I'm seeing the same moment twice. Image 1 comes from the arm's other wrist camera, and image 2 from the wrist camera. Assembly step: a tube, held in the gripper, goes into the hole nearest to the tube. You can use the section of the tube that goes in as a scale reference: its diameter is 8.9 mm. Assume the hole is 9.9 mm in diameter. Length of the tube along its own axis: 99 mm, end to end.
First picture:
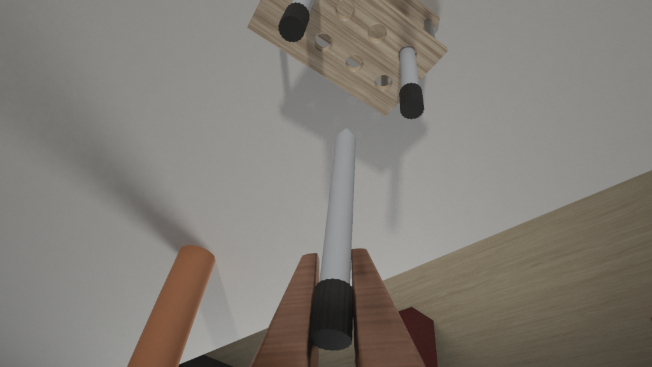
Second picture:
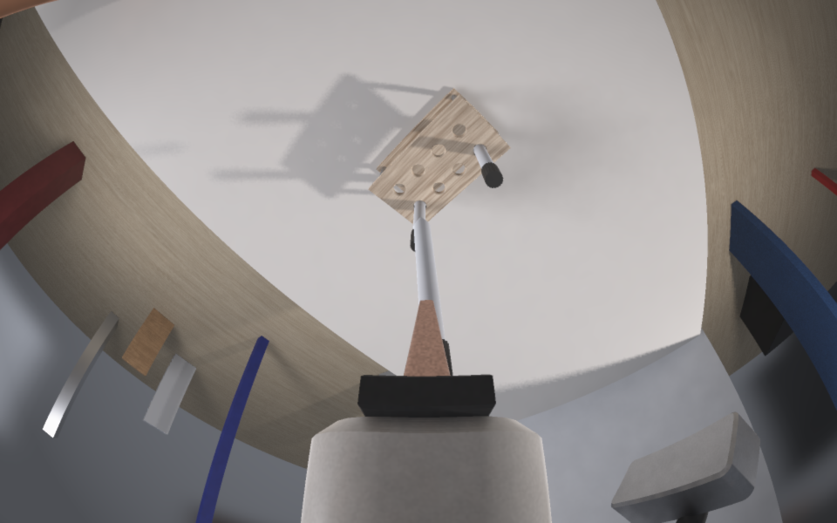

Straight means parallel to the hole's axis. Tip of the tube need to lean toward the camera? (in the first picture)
Yes
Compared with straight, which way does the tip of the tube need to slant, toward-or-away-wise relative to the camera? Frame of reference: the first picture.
Toward the camera
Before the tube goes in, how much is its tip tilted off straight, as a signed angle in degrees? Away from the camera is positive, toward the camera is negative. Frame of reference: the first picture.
+4.5°
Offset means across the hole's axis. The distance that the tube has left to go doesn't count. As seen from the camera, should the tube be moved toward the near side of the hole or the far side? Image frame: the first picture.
far
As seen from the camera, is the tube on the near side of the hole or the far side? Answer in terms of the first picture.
near
